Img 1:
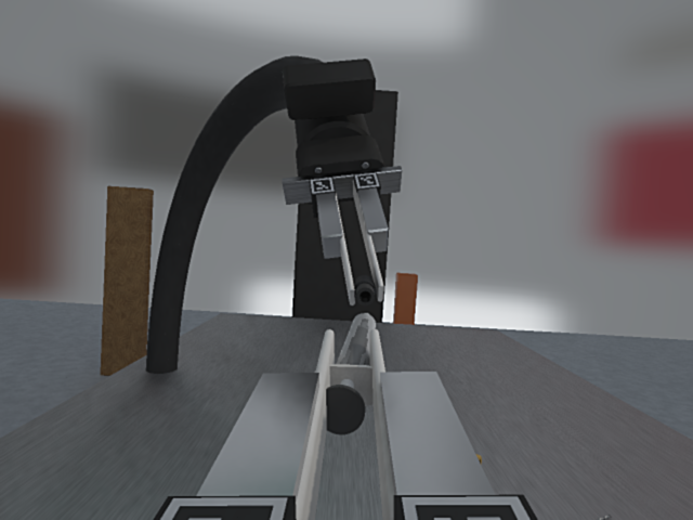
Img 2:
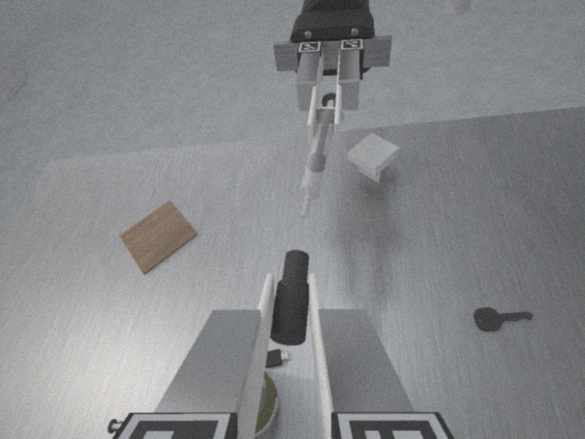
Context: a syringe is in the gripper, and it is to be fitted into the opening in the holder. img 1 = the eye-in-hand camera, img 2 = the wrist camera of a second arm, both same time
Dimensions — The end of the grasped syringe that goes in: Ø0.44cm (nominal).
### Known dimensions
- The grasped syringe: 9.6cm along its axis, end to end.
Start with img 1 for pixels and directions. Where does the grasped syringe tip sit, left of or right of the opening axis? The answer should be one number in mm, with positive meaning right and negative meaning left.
0

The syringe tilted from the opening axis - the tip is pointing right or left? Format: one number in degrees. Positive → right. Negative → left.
5

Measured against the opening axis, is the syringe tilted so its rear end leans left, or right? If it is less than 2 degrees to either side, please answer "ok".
Left

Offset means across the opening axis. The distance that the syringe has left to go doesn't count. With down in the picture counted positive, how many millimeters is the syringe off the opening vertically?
4 mm
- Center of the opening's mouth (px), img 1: [365, 296]
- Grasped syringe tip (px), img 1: [366, 316]
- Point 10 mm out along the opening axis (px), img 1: [365, 300]
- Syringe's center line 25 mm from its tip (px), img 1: [362, 330]
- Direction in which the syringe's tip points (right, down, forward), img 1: [0.11, -0.11, 0.99]
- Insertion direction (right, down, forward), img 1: [0.01, -0.12, 0.99]
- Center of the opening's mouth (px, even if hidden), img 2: [297, 256]
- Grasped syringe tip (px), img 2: [304, 217]
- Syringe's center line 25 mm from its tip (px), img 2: [312, 179]
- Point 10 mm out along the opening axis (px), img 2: [299, 237]
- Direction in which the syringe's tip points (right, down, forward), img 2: [-0.20, 0.78, -0.60]
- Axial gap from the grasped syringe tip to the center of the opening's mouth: 25 mm
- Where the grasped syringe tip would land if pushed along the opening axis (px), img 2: [298, 262]
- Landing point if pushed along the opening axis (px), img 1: [365, 304]
